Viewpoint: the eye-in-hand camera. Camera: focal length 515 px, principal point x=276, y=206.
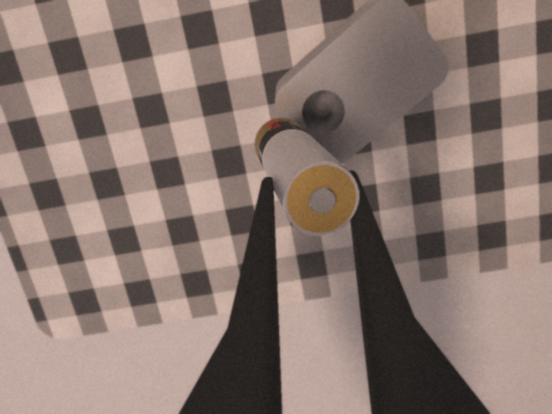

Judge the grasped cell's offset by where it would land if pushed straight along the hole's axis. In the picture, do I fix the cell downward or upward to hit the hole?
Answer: Fix it upward in the picture.
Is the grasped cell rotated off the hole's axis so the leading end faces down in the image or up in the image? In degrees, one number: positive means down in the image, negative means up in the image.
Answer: +1
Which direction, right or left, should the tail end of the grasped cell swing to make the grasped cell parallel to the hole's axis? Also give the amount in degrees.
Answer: 9 degrees left
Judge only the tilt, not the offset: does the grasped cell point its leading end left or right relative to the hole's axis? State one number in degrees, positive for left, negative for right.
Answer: +9
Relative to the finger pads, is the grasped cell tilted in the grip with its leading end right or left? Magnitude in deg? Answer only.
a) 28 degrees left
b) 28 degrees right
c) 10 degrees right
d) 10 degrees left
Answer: d
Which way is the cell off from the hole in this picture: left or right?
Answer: left
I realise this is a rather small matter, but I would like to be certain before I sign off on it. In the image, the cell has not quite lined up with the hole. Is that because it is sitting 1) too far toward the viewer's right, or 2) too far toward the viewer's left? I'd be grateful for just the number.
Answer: 2
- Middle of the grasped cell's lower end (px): x=280, y=143
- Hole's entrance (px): x=323, y=112
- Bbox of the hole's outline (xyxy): [301, 90, 344, 133]
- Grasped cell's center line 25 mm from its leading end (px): x=292, y=160
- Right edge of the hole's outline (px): x=344, y=112
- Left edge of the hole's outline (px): x=301, y=112
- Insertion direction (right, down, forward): [0.01, -0.33, 0.94]
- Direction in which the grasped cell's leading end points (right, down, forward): [-0.14, -0.32, 0.94]
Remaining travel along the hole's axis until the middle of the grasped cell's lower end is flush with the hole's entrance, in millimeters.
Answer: Hard to tell from nearly end-on: roughly 52 to 77 mm. A side view would help.
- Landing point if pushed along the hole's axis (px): x=280, y=117
